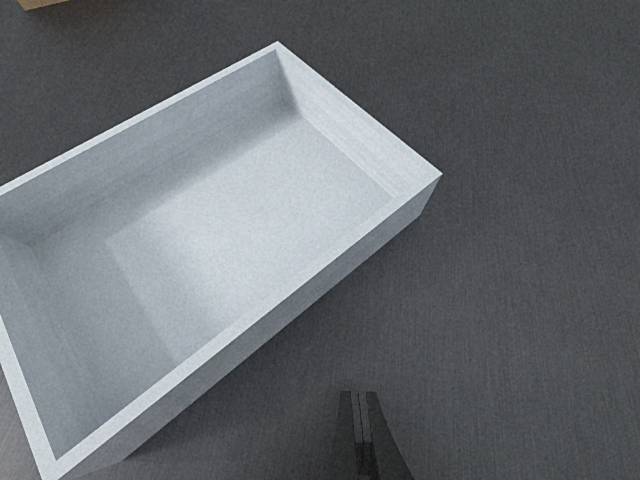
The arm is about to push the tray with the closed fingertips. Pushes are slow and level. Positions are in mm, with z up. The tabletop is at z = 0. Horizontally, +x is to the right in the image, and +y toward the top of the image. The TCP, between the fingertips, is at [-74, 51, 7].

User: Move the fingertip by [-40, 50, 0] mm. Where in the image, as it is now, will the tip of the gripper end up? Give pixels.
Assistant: [250, 264]

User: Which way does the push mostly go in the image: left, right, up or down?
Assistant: up

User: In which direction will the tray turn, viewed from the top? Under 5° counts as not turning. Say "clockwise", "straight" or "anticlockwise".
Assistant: straight
